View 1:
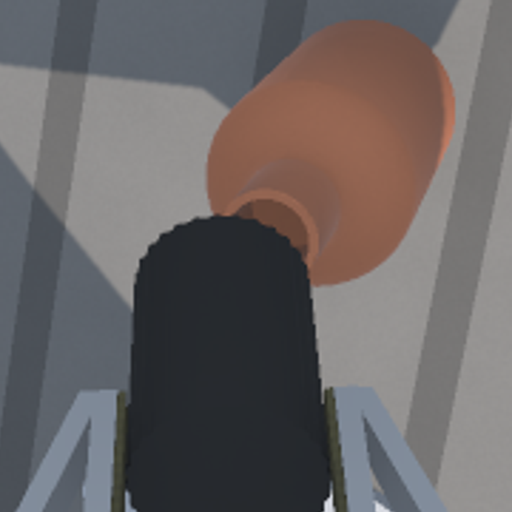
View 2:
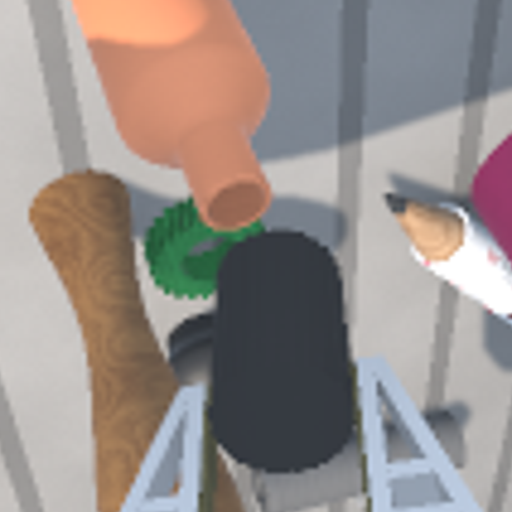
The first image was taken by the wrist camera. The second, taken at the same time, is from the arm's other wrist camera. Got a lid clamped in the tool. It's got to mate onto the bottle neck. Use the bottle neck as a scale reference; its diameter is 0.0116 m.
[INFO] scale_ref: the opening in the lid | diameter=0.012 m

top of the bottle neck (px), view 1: (267, 240)
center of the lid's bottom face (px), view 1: (222, 286)
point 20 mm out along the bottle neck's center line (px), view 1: (222, 300)
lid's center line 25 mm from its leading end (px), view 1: (227, 460)
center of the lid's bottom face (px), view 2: (278, 281)
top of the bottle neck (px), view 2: (236, 205)
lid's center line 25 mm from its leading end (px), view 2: (281, 403)
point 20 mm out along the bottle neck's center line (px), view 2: (280, 305)
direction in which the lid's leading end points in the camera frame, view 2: [0.03, -0.47, 0.88]
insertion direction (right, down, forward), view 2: [-0.29, -0.64, 0.71]
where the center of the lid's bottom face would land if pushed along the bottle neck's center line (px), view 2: (243, 202)
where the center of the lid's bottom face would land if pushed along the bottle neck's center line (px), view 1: (257, 239)
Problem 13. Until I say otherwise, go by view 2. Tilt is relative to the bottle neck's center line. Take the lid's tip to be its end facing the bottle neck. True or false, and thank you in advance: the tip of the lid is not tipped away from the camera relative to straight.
False
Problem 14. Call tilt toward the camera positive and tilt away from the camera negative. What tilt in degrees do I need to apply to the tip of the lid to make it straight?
+20°
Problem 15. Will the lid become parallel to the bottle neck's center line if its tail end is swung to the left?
no
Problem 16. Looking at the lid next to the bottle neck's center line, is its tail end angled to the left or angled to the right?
left
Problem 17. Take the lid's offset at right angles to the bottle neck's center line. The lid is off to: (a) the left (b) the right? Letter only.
b
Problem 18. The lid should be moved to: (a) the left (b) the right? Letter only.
a
